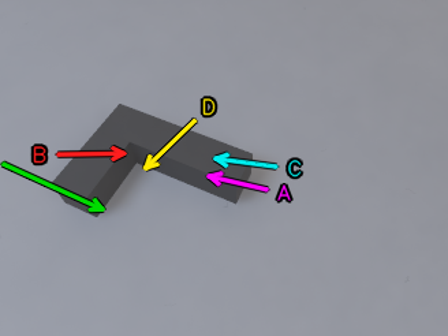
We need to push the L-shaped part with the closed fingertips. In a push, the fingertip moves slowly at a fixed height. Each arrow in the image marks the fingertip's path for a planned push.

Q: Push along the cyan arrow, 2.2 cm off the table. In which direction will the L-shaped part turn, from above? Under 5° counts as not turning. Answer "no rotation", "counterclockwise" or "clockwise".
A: no rotation
